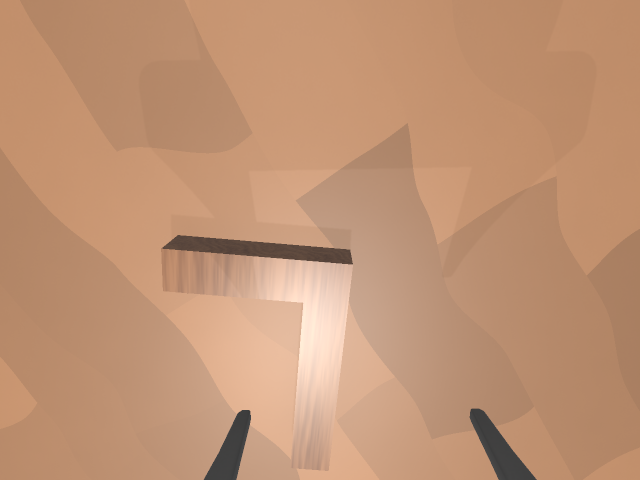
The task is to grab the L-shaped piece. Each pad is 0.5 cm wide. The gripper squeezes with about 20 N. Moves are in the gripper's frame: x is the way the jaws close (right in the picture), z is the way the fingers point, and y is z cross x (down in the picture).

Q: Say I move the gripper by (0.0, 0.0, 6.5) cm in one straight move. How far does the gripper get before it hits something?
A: About 5.8 cm

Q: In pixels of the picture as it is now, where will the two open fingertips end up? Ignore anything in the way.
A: (274, 318) and (422, 316)

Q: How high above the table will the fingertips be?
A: -0.8 cm
